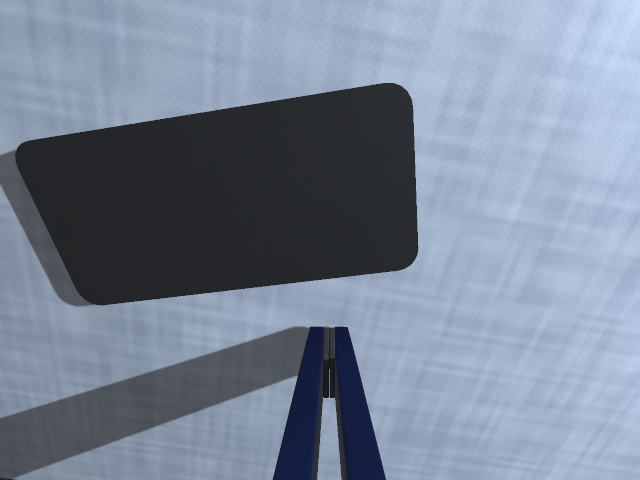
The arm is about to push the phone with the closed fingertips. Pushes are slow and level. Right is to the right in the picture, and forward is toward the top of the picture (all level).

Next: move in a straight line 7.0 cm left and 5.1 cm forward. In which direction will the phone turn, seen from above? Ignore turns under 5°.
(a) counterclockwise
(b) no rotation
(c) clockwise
c

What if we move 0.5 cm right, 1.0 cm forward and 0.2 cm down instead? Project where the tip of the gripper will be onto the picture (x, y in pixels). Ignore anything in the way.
[340, 325]

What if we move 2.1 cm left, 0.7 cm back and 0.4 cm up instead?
[282, 366]

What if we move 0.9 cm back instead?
[328, 361]
